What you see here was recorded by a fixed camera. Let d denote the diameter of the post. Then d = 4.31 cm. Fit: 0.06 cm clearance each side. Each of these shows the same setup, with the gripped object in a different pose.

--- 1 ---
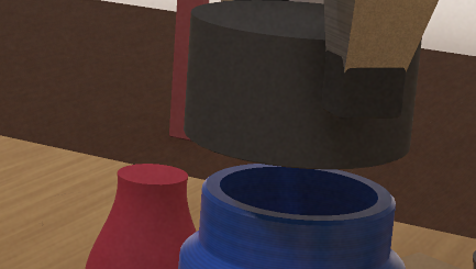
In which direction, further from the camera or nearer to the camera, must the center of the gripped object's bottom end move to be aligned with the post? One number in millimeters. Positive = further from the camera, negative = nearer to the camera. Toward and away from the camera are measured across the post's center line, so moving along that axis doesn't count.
8.6
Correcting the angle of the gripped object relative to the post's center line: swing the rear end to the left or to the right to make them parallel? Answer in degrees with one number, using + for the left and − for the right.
0.0
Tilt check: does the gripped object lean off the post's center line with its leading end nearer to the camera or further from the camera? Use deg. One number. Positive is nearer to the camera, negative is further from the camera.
0.0
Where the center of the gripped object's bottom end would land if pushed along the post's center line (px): (290, 200)
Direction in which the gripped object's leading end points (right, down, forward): [-0.07, 0.97, 0.24]
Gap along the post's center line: 14.3 mm

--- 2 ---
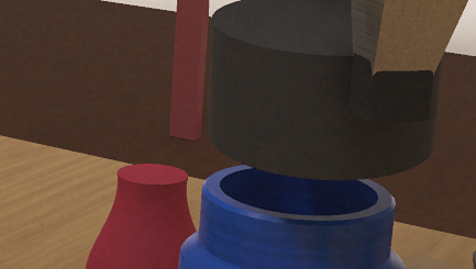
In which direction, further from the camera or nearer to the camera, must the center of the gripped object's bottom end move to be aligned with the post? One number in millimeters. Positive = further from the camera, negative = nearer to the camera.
6.8
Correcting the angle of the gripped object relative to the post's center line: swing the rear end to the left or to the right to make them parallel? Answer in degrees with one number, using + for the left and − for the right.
-1.6
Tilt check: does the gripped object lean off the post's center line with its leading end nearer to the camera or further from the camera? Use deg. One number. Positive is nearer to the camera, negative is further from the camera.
-6.1
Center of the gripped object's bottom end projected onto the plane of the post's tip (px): (314, 200)
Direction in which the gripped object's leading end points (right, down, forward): [-0.03, 0.94, 0.34]
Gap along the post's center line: 14.3 mm

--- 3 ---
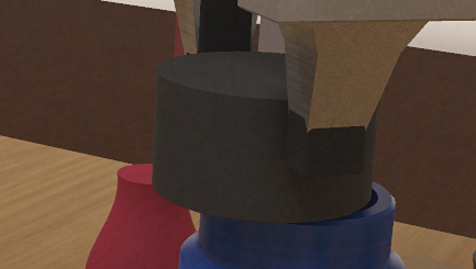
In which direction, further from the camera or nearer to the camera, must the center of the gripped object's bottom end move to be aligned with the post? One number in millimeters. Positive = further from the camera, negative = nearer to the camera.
4.2
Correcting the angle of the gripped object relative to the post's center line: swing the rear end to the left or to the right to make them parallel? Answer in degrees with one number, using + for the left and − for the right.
-0.8
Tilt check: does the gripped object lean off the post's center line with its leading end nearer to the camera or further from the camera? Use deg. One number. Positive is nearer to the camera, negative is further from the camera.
-0.2
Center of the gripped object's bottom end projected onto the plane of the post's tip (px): (260, 192)
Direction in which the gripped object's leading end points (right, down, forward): [-0.05, 0.97, 0.24]
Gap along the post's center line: 1.2 mm
